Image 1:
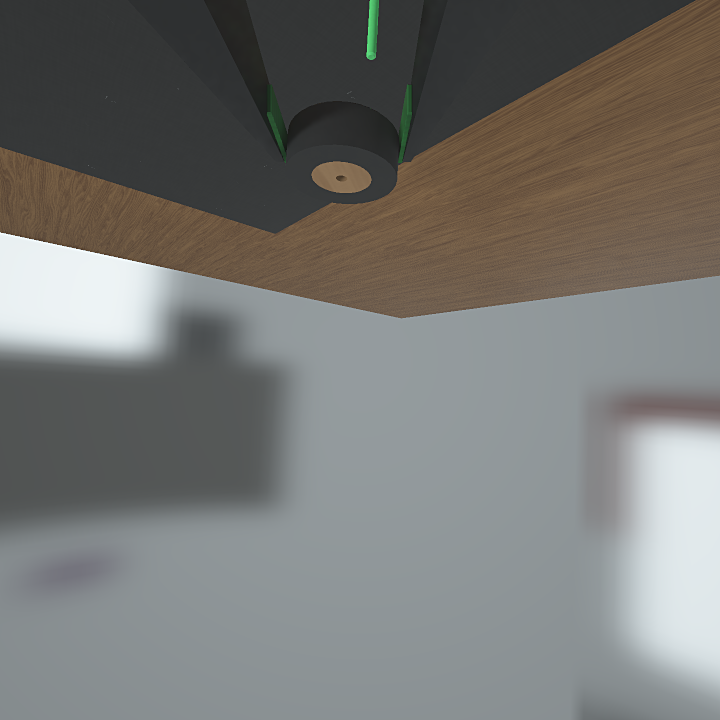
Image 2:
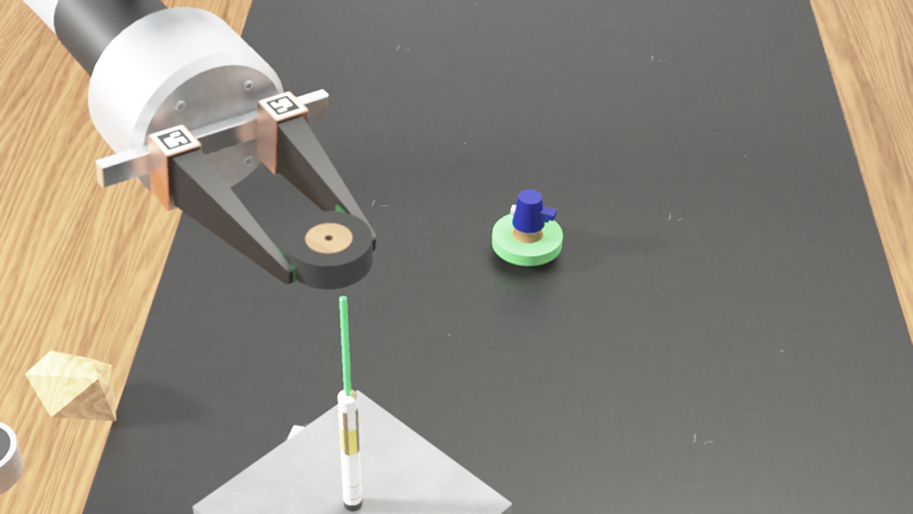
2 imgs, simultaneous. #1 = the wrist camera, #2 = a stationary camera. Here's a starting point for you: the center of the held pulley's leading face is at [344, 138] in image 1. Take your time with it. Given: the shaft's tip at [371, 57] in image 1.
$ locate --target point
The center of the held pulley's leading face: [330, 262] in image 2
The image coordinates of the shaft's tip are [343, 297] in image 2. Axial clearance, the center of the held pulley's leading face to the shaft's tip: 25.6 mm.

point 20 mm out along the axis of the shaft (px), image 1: [367, 117]
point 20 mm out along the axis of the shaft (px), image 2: [341, 262]
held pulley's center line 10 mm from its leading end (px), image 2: [329, 244]
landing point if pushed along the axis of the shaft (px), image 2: [332, 308]
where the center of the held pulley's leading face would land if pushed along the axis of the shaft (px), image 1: [348, 63]
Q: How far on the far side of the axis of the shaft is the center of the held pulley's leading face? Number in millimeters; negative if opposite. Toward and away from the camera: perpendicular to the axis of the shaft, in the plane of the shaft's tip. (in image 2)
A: -6.3
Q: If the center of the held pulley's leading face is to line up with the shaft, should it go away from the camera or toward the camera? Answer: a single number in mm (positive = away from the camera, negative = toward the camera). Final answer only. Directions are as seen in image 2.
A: +6.3
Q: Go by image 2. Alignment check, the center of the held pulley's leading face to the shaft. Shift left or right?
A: right
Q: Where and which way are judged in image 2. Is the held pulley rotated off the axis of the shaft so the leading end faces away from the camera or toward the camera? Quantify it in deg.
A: 0 degrees
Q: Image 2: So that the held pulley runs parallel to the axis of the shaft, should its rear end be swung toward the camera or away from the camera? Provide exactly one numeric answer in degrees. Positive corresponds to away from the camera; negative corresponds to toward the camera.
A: 0
